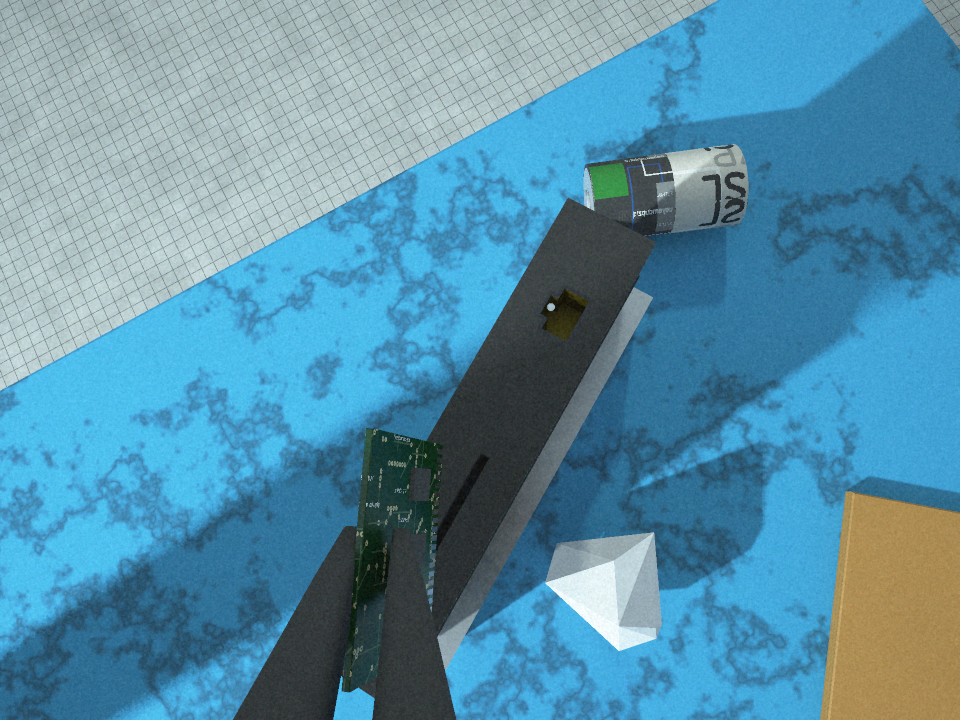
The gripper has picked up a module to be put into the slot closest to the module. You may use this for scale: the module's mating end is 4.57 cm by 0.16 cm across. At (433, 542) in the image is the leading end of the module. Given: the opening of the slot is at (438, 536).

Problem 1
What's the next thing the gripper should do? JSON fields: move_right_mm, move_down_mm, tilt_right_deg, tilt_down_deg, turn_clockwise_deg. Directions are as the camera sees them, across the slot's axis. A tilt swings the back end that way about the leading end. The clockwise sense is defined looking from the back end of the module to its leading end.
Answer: {"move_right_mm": -0.3, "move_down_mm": -0.2, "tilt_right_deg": 12, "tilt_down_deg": 3, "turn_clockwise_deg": 27}
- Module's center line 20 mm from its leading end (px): (400, 547)
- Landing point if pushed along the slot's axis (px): (440, 537)
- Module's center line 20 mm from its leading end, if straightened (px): (418, 553)
